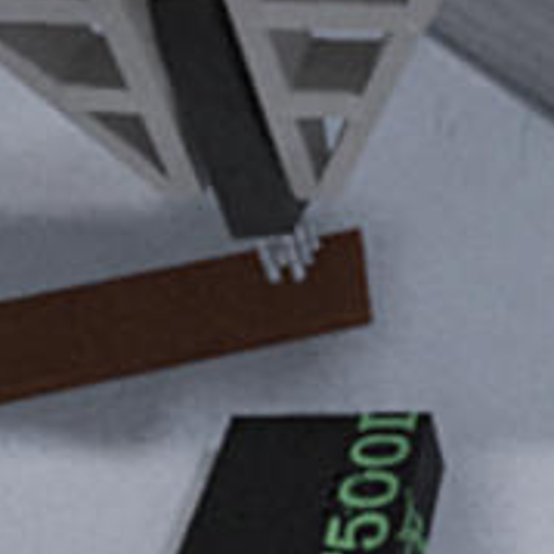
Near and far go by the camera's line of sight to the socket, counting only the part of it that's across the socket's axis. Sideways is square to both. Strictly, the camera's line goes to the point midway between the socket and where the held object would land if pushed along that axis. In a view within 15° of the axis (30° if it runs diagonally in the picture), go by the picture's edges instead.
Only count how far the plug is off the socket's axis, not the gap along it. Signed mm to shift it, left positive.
2 mm

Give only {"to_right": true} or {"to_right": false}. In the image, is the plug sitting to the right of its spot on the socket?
{"to_right": true}

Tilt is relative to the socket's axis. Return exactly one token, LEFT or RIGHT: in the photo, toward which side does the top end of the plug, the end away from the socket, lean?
LEFT

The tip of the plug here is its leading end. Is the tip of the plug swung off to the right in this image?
Yes.

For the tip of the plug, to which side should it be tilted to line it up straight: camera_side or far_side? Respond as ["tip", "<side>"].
["tip", "far_side"]
